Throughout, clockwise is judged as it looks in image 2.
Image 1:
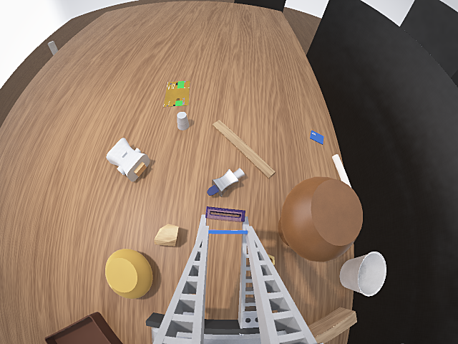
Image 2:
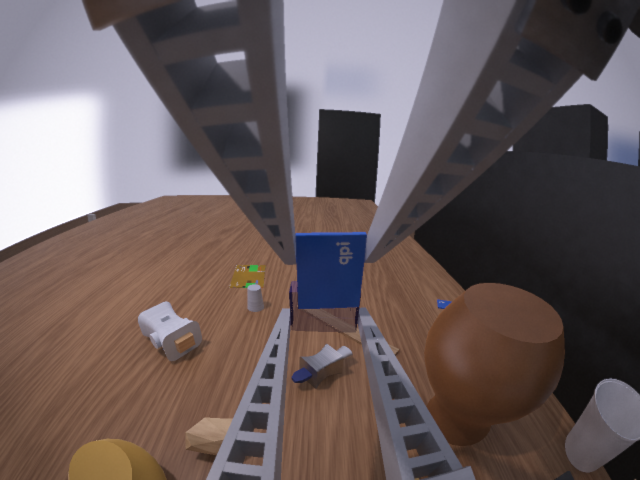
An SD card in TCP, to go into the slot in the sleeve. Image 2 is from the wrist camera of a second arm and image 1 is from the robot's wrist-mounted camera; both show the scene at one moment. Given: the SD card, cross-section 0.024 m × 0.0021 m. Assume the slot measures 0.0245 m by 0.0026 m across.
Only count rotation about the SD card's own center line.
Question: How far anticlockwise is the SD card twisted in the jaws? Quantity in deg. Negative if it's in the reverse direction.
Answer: 0
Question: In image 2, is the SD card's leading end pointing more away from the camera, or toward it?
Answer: away
